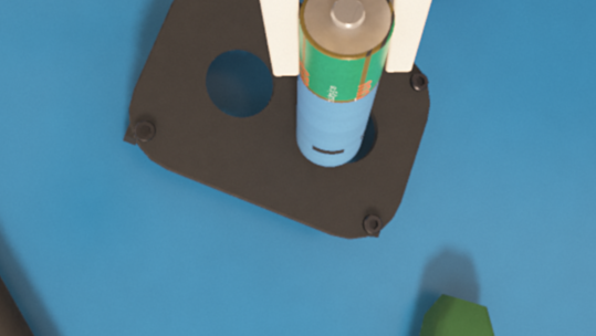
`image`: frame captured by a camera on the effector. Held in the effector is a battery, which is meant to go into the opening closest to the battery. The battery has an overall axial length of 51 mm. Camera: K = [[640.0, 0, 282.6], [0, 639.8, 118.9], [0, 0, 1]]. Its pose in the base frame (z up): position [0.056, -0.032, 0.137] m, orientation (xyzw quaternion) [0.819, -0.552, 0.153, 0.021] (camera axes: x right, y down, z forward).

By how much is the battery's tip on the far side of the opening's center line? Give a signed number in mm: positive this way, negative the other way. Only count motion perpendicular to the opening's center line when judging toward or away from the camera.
-5.6
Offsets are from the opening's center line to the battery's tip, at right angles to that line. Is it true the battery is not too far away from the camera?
Yes
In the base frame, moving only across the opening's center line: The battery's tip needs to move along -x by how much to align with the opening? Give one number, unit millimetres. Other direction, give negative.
-3.8
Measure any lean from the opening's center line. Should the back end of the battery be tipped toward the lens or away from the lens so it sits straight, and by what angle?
Away from the lens, 11°
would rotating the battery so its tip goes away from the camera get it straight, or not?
no
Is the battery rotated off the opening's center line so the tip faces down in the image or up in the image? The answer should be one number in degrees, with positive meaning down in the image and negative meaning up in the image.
19
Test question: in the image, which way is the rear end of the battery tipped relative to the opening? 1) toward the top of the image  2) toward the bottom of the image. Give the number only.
1
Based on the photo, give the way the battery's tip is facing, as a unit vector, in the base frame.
[-0.13, -0.35, -0.93]
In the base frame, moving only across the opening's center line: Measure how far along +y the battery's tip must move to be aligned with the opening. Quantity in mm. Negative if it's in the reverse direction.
-4.1
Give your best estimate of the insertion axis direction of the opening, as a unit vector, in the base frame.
[0.00, 0.00, -1.00]
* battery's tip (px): (328, 136)
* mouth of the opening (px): (346, 128)
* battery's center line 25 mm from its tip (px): (336, 87)
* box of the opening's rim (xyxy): [314, 95, 378, 163]
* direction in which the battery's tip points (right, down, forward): [0.01, 0.38, 0.92]
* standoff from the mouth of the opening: 2.5 mm
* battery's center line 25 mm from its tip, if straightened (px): (375, 121)
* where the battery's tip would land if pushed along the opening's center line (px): (325, 137)
